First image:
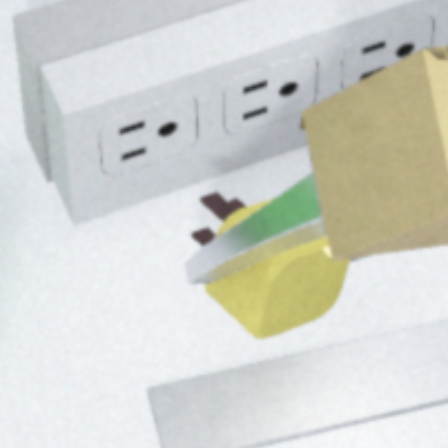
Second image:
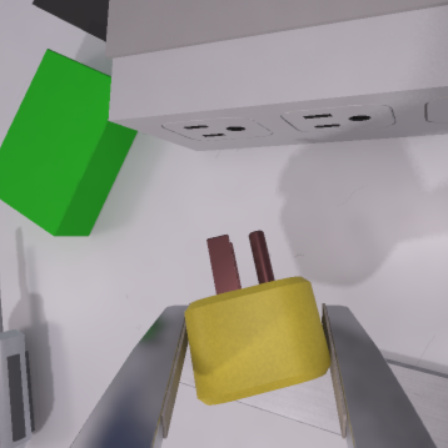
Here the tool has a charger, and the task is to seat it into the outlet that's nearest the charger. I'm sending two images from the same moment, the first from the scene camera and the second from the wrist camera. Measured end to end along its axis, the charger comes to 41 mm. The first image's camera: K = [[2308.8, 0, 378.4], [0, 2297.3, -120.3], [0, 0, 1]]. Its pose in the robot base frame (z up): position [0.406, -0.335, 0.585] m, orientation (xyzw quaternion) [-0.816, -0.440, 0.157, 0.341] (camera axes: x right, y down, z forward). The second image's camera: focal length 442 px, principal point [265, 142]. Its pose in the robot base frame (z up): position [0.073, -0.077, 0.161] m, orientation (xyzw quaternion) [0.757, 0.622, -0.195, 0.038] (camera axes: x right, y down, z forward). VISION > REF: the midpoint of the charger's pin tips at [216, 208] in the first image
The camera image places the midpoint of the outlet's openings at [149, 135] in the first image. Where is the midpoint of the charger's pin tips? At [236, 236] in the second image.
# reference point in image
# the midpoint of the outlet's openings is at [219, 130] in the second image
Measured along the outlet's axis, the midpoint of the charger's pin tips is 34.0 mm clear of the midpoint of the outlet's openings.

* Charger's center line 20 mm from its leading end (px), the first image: [259, 248]
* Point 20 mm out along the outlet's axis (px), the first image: [174, 185]
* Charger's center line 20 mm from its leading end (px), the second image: [250, 305]
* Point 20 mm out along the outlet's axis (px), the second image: [218, 191]
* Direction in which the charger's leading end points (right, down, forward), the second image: [-0.23, -0.90, 0.38]
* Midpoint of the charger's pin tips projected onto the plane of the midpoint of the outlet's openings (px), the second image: [238, 127]
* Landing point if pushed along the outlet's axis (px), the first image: [172, 123]
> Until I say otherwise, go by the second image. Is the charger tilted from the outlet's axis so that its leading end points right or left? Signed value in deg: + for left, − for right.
12
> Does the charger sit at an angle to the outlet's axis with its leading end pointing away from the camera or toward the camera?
Away
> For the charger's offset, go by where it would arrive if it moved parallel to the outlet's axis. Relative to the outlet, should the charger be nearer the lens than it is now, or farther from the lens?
Farther
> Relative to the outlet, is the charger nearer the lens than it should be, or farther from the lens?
Nearer
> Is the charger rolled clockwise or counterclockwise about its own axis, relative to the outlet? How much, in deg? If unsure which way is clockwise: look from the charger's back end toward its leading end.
20 degrees clockwise
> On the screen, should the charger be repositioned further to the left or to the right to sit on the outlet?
It should be repositioned further to the left.
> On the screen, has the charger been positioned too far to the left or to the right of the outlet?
It has been positioned too far to the right.
